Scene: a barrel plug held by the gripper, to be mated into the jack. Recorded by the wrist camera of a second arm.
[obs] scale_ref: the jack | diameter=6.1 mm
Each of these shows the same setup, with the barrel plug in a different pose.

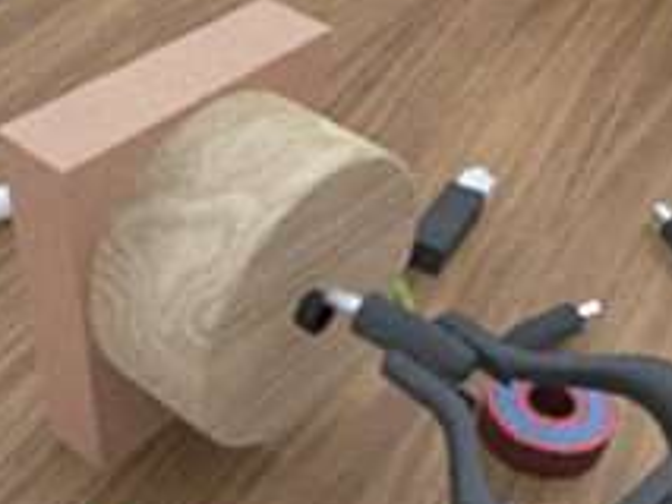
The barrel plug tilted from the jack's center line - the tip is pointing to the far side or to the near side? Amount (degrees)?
near side, 2 degrees
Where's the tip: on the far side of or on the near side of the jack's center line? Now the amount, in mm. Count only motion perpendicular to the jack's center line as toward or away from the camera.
near side, 7 mm
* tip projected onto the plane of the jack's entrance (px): (325, 290)
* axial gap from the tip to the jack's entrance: 1 mm

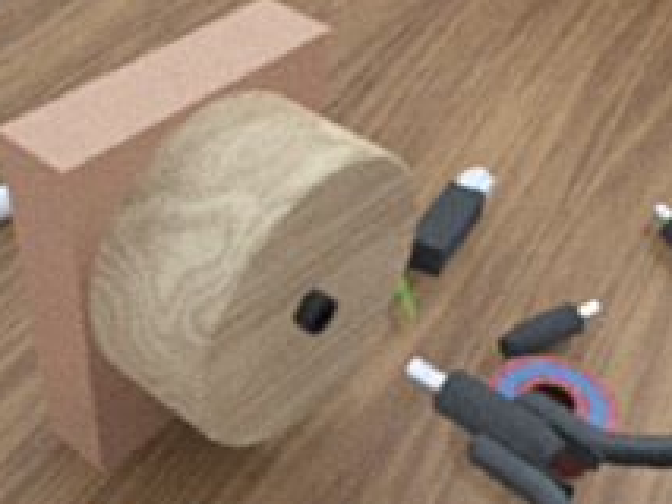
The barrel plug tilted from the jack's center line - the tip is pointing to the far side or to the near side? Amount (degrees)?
0 degrees
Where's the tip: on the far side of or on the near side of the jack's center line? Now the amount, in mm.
near side, 2 mm
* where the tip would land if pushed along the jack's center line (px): (324, 311)
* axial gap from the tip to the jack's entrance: 28 mm

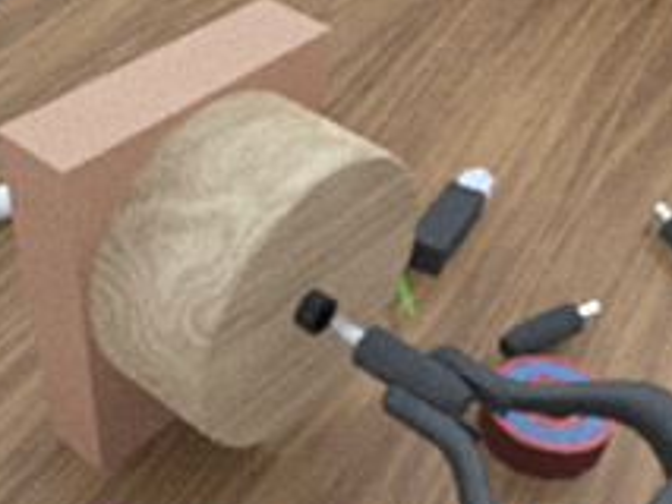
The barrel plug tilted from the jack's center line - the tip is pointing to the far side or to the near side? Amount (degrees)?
0 degrees
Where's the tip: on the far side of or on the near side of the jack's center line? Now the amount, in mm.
0 mm
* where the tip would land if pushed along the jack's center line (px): (323, 317)
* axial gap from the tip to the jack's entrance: 3 mm
